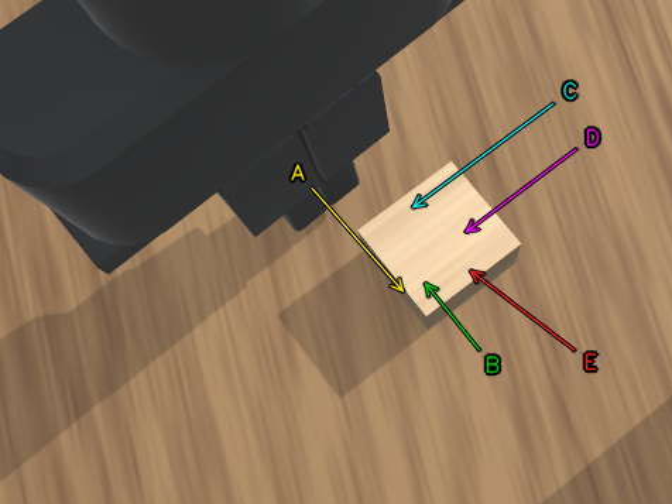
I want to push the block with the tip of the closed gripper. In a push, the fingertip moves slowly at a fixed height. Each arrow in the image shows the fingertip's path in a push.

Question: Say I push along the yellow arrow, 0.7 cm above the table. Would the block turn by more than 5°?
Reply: Yes
